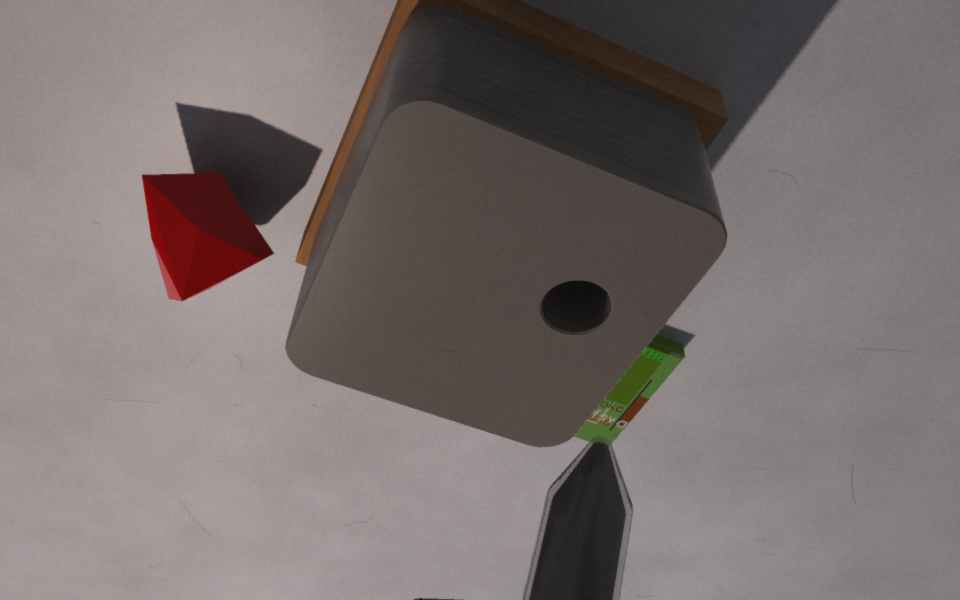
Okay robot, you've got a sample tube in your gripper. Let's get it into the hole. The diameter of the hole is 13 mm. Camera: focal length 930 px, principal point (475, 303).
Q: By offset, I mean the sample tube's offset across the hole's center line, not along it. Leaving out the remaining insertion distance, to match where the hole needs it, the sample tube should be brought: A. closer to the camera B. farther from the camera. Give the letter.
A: B
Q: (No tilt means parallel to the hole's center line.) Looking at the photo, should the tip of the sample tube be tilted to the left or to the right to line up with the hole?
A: To the left.
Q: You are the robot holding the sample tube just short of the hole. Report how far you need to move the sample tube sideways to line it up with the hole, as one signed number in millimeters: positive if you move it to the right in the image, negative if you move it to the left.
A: -2 mm
